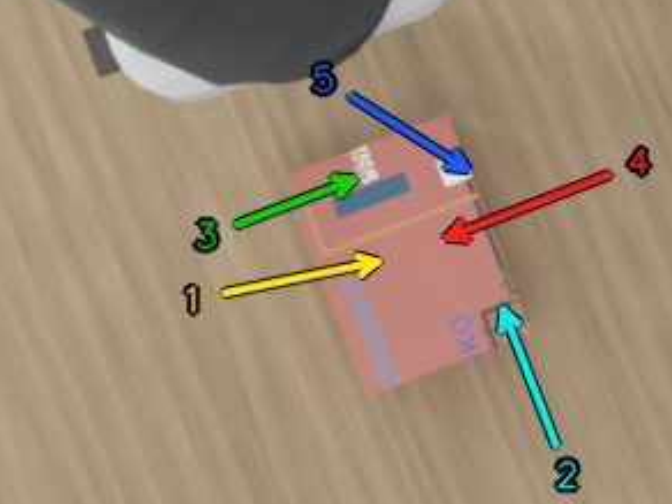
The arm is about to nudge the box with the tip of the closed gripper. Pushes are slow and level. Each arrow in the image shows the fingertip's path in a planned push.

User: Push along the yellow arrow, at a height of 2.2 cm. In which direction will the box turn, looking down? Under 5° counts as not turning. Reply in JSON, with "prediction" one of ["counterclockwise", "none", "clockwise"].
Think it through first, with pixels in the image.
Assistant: The push goes from (224, 293) to (377, 261).
In the image, it goes mostly right.
The center of mass is at (409, 253).
The push's line passes through the center of mass.
Pushing right, through the center of mass, slides it with almost no turn.
Answer: {"prediction": "none"}
